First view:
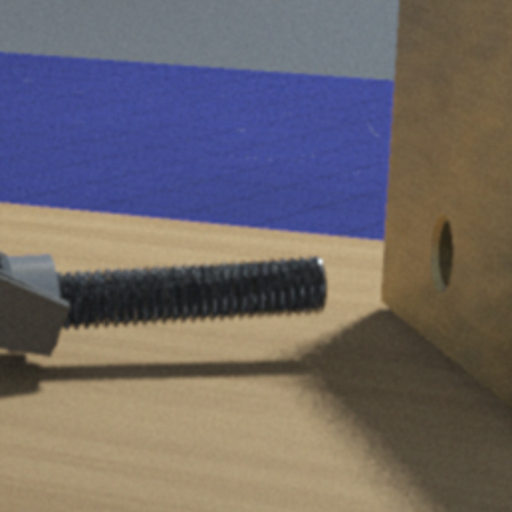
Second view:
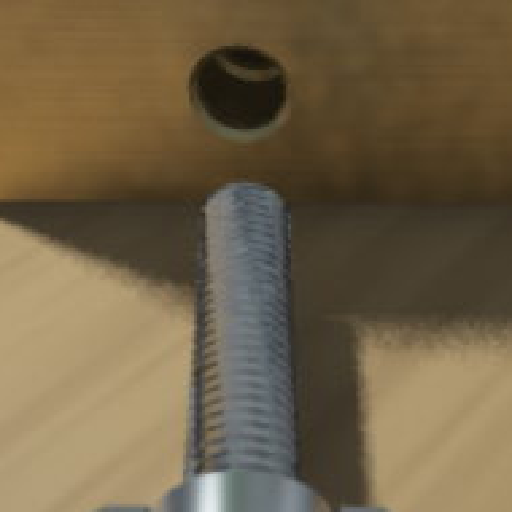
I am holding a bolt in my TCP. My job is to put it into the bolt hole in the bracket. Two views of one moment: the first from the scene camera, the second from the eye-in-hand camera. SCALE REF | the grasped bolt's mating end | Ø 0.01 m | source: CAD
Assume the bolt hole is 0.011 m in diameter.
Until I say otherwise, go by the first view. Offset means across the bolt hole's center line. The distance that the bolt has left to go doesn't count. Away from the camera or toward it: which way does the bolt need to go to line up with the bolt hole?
away
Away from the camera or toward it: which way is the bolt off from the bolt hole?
toward
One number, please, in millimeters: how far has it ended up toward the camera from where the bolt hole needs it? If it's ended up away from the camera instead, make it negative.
+1.3 mm
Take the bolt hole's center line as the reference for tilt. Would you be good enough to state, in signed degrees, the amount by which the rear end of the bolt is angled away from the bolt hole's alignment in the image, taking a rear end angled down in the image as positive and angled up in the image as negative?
+3°
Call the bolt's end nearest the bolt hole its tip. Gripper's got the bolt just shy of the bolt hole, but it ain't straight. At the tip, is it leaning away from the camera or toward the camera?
Away
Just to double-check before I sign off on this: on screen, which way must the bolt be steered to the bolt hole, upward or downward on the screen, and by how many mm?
Upward, 5.0 mm
